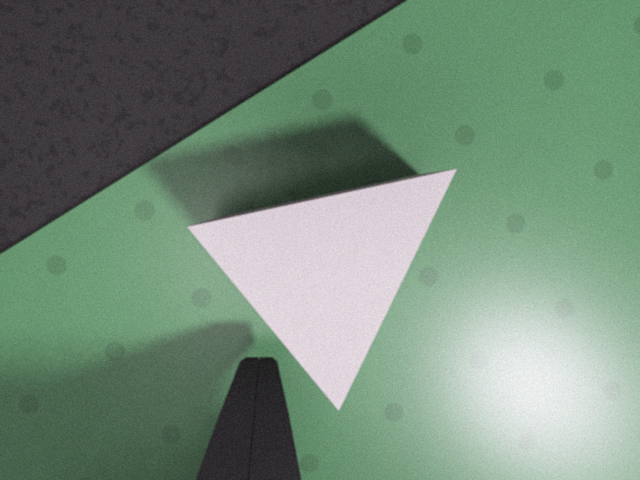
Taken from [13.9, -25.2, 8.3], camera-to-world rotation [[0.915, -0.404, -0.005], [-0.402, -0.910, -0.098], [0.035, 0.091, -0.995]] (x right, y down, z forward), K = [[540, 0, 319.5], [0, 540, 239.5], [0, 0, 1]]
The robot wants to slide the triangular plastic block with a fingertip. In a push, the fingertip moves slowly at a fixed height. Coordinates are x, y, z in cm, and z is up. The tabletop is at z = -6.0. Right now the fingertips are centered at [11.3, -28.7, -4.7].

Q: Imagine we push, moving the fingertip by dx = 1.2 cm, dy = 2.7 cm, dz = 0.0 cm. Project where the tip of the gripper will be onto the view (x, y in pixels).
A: [259, 244]

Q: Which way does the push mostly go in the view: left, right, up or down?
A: up

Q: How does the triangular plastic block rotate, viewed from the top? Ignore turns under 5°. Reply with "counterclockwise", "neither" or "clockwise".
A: clockwise

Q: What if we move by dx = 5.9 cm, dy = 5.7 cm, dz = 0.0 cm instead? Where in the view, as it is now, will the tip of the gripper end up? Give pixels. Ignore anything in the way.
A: [388, 47]

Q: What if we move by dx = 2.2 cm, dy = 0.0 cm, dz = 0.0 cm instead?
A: [339, 326]

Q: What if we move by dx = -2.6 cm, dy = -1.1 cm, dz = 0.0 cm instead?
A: [183, 441]
